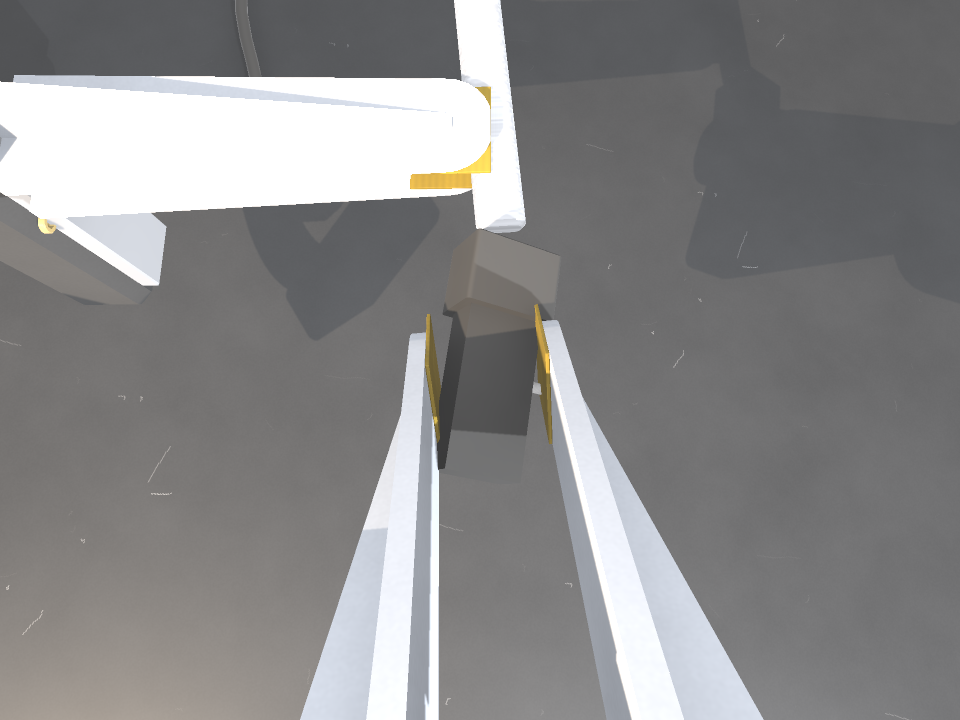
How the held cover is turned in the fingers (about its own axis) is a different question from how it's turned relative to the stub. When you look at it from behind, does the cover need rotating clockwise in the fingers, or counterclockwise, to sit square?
counterclockwise
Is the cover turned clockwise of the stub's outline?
Yes.
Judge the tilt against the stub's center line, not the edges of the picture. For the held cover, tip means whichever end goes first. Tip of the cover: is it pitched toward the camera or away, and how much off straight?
Away, 2.7°
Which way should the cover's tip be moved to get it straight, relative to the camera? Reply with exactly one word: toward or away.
toward
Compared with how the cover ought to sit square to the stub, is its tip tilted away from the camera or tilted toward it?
Away from the camera
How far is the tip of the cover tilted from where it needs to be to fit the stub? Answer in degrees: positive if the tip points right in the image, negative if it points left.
+13.4°
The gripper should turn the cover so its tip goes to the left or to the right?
So the tip goes to the left.
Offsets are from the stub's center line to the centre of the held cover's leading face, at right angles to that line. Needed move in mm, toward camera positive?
-4 mm
